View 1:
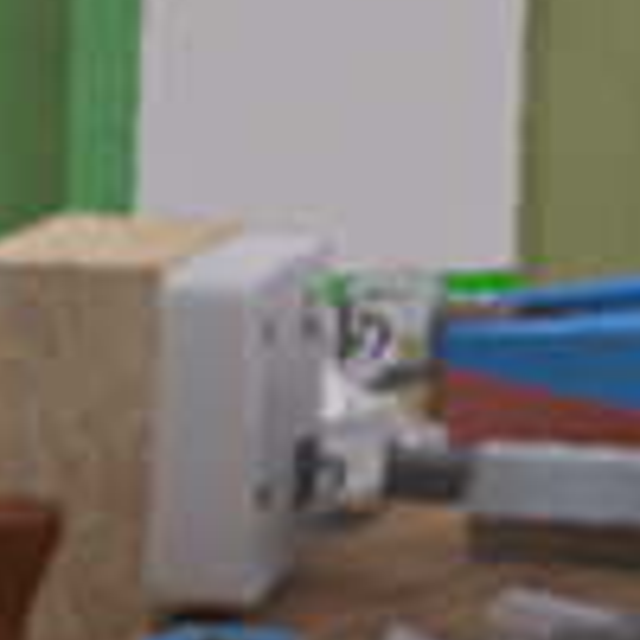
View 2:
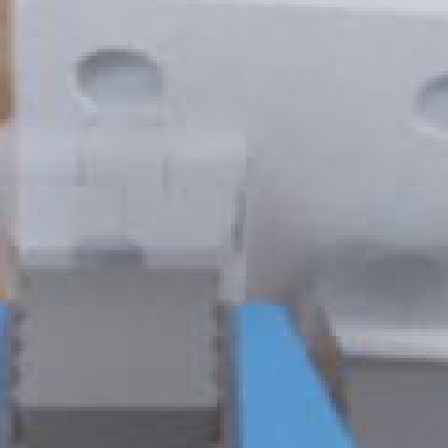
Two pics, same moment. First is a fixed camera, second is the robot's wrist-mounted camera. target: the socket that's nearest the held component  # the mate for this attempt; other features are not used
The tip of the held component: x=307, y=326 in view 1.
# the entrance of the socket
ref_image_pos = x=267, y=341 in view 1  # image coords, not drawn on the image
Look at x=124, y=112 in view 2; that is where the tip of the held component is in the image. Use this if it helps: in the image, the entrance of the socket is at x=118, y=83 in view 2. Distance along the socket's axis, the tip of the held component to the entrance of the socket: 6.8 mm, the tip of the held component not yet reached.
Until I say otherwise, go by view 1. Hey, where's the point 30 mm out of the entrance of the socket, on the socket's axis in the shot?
x=434, y=348
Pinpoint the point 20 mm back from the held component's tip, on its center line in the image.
x=419, y=329
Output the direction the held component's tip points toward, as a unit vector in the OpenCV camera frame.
[-1.00, -0.03, 0.00]
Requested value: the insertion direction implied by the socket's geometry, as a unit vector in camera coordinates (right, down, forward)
[-1.00, -0.03, 0.03]
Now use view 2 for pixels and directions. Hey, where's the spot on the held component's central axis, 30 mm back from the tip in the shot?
x=119, y=357
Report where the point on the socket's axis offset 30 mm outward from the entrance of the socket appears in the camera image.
x=104, y=315
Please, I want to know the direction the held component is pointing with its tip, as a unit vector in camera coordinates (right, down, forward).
[0.00, -0.84, 0.55]
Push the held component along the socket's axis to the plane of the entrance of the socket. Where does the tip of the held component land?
x=127, y=63
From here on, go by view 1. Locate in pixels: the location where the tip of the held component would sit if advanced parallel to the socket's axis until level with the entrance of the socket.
x=269, y=325
